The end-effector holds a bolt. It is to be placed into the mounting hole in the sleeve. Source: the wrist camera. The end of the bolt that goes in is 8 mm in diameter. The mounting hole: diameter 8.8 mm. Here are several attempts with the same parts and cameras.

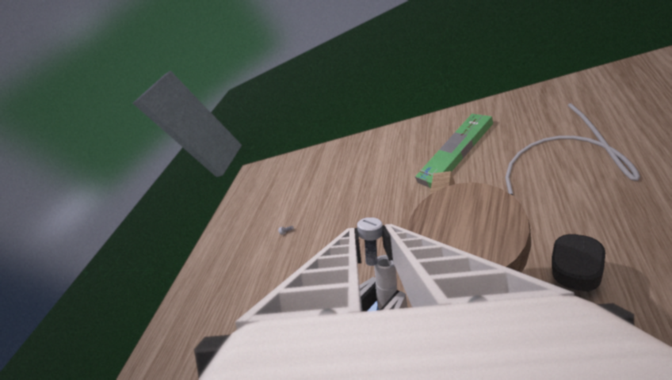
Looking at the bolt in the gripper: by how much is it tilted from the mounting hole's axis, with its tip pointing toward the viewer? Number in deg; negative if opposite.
0

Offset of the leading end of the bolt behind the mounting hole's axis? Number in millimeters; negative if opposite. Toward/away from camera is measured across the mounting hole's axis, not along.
-4.4

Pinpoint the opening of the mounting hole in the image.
(384, 261)

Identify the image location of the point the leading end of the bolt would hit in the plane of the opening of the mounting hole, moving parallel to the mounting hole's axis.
(371, 266)

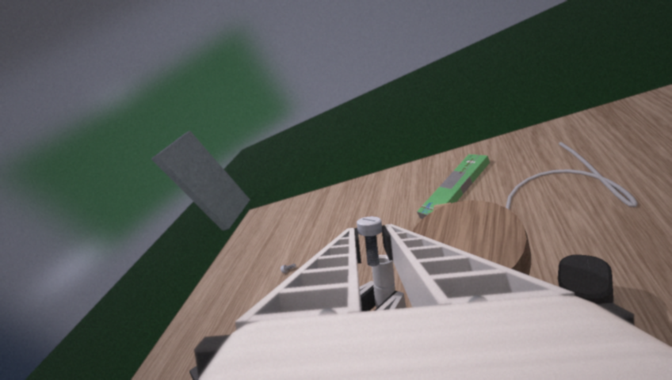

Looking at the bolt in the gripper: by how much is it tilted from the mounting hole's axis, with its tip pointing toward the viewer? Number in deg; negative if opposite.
0

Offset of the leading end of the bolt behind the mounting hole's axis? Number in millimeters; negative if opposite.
-10.1

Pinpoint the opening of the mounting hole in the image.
(381, 259)

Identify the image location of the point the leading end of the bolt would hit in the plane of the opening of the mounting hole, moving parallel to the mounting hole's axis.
(373, 266)

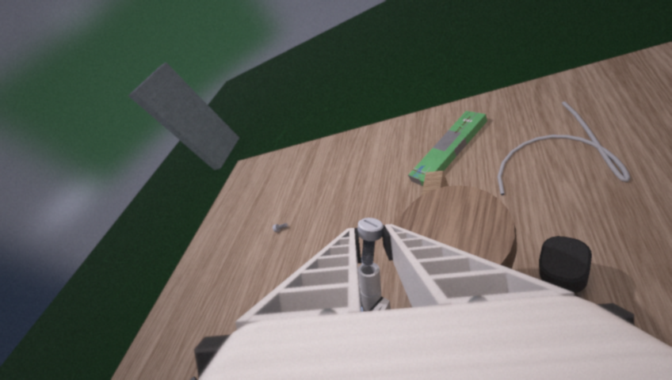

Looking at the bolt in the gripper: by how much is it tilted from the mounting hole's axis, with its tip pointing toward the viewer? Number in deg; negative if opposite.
0

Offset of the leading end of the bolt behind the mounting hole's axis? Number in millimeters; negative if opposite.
-1.6

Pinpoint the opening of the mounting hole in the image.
(368, 269)

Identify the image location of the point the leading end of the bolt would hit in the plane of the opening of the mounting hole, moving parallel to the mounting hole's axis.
(368, 270)

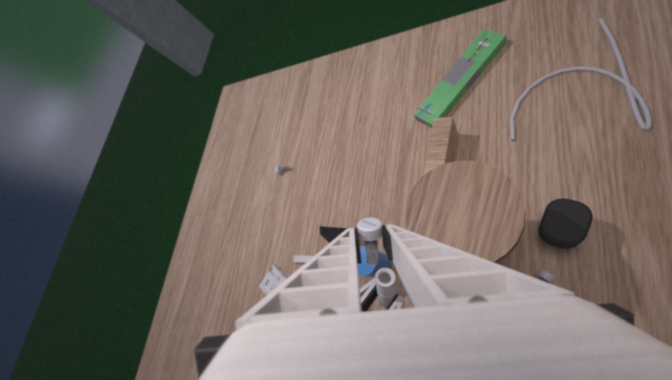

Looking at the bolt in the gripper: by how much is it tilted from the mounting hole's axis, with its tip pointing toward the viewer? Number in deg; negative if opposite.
21

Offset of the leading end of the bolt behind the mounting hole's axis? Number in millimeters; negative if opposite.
-2.1

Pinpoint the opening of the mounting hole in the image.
(385, 276)

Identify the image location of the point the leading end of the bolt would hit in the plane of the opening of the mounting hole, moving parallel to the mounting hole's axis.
(375, 280)

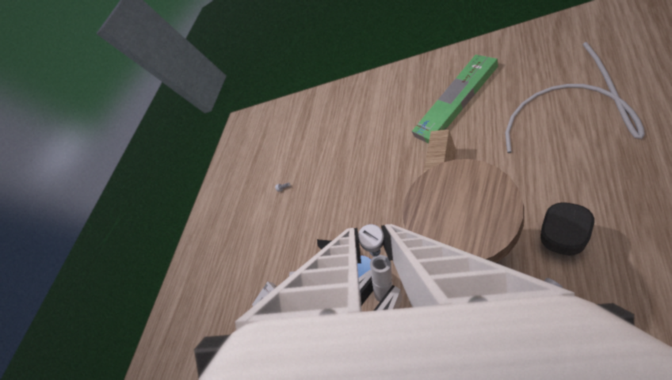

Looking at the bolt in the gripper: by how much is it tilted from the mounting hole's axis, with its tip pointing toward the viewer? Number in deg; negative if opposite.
-22

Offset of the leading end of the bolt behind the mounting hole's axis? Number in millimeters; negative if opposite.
4.0

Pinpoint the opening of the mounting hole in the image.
(380, 263)

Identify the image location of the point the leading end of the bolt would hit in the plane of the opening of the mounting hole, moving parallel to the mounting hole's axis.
(376, 259)

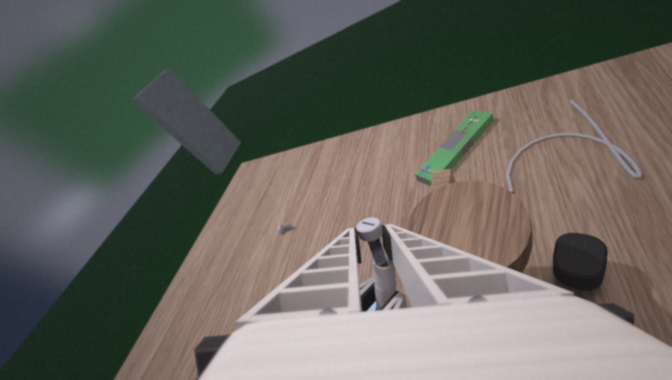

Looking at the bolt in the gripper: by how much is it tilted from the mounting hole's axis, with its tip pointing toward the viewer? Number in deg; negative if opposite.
-2

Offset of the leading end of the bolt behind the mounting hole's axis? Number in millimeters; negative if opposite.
-0.3

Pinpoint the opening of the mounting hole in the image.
(383, 261)

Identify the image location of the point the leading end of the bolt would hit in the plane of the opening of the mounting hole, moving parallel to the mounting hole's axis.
(380, 262)

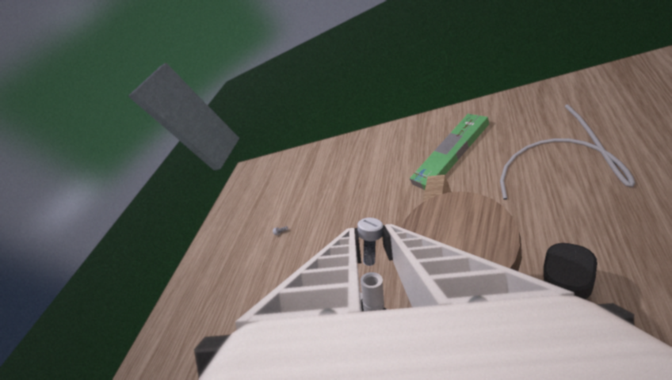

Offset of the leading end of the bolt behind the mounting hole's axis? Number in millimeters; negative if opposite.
4.4

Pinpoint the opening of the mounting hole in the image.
(371, 279)

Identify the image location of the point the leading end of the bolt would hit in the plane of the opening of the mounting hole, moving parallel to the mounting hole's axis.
(370, 275)

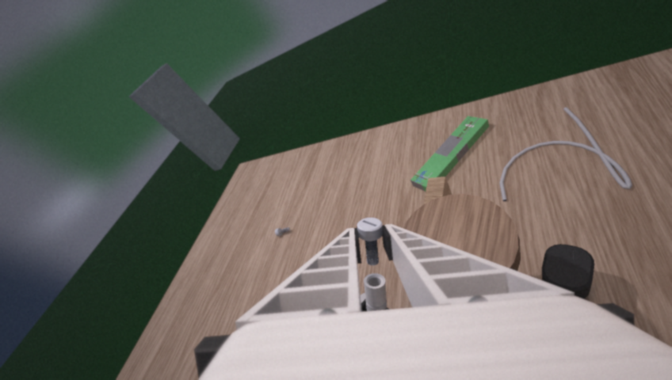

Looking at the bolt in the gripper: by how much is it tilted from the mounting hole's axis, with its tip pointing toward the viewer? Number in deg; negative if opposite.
0

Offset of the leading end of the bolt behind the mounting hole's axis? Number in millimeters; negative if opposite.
0.0

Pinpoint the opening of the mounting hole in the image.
(374, 280)

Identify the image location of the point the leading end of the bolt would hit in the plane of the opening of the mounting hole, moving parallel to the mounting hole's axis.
(374, 280)
